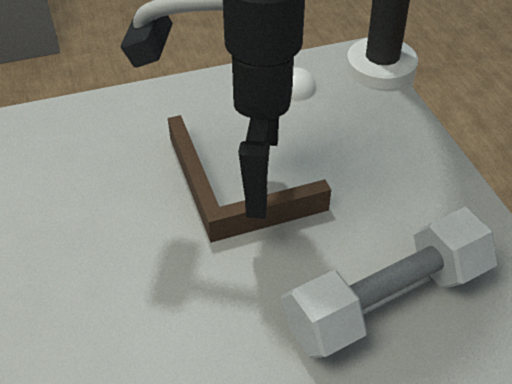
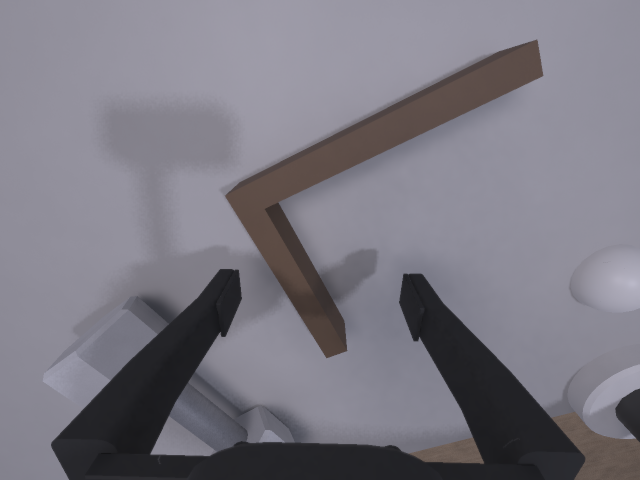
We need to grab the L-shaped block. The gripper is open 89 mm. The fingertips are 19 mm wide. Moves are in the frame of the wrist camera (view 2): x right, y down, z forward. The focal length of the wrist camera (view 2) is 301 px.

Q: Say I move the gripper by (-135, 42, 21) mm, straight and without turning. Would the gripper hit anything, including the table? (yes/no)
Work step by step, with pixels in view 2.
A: Path of the gripper's tip: (320, 286) to (103, 347)
Height above the table: 48 mm to 48 mm
After 86 mm, a finger hits the dumbbell at (98, 335).
Answer: yes
